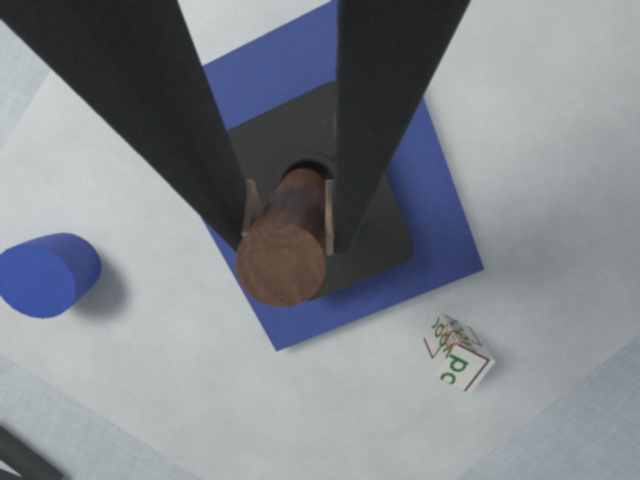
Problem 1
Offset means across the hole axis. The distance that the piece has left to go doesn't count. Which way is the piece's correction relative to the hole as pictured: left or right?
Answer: Right

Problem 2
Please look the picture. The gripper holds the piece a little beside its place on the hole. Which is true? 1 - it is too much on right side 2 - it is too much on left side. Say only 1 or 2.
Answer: 2
